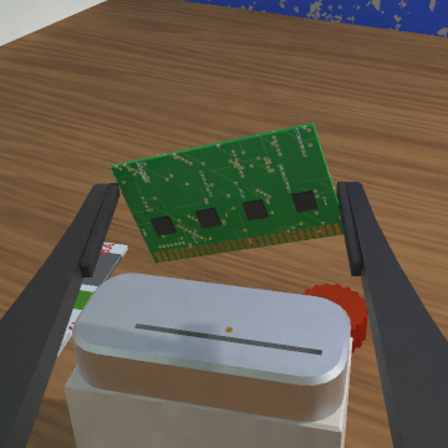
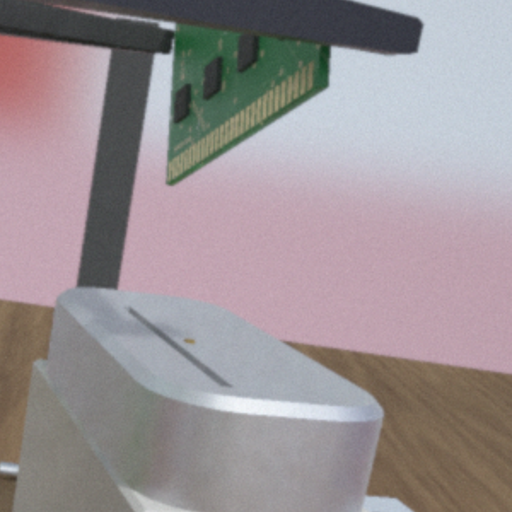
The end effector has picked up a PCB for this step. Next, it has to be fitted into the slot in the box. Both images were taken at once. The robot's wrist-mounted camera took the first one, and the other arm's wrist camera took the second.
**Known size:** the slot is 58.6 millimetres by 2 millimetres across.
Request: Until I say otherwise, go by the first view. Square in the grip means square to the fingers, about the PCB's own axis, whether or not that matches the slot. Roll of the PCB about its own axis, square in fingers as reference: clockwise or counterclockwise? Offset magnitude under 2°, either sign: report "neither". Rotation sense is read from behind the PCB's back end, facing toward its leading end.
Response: clockwise
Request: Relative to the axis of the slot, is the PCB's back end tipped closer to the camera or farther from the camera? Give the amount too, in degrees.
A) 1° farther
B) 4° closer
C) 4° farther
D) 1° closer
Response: C
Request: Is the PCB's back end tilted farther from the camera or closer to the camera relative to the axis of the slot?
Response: farther
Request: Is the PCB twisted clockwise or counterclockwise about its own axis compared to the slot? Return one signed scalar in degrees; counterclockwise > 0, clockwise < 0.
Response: 1
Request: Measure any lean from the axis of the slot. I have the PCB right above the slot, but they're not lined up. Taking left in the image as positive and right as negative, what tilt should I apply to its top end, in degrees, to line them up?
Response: -17°
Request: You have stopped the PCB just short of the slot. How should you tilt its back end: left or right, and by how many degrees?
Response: Right, 17°
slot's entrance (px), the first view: [226, 338]
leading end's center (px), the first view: [247, 248]
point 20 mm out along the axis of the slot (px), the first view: [224, 288]
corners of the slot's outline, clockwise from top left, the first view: [138, 323], [320, 350], [319, 355], [135, 328]
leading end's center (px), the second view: [233, 145]
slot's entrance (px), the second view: [168, 340]
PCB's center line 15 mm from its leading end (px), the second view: [238, 51]
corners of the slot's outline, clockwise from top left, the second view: [120, 305], [130, 307], [232, 386], [219, 385]
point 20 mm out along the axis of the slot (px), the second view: [188, 222]
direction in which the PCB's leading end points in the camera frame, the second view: [-0.06, 1.00, -0.04]
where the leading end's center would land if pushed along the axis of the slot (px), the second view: [196, 350]
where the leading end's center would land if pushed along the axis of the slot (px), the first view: [249, 335]
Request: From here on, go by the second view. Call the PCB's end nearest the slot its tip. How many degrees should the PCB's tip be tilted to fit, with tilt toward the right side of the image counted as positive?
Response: -7°
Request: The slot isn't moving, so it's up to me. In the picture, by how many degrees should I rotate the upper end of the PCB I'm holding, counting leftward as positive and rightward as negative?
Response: -7°
